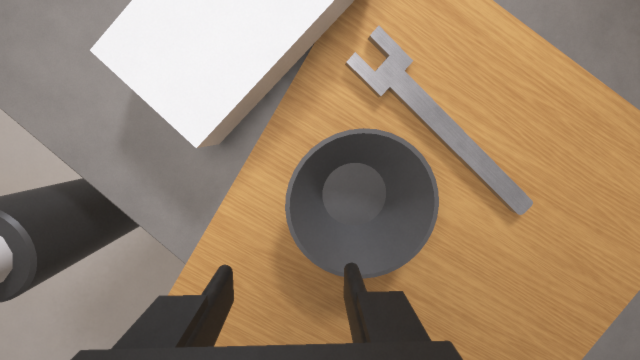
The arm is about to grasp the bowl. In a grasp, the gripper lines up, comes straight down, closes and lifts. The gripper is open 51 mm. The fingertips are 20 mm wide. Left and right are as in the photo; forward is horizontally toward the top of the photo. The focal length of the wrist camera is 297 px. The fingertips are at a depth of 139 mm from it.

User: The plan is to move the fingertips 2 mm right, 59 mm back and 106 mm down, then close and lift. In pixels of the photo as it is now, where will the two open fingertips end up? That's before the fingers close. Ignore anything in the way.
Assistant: (271, 284) and (330, 282)

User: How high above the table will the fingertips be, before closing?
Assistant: 29 mm

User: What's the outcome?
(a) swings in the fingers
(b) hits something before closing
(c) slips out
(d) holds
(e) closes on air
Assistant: e

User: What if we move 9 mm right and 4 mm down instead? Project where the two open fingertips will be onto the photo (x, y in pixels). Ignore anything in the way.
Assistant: (255, 279) and (361, 277)

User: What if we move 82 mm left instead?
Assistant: (54, 286) and (167, 284)
